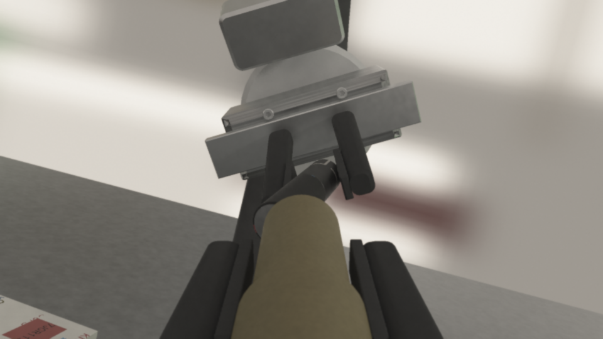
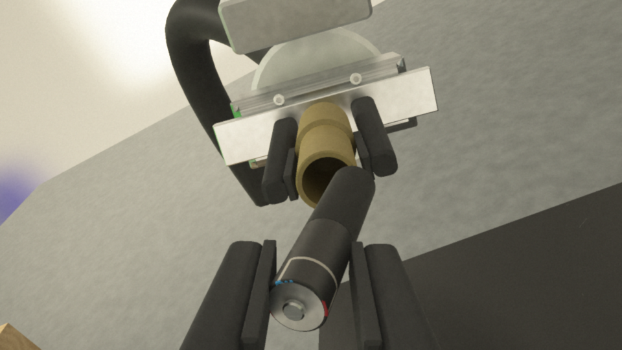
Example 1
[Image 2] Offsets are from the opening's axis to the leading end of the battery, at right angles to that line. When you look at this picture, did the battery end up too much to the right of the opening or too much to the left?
right

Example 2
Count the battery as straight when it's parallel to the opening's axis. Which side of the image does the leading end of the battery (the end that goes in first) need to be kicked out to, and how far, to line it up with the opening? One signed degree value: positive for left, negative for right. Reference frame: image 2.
17°

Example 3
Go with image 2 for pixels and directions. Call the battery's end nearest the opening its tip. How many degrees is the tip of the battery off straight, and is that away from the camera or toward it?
6°, toward the camera

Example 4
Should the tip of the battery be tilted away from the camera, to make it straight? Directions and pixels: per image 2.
Yes
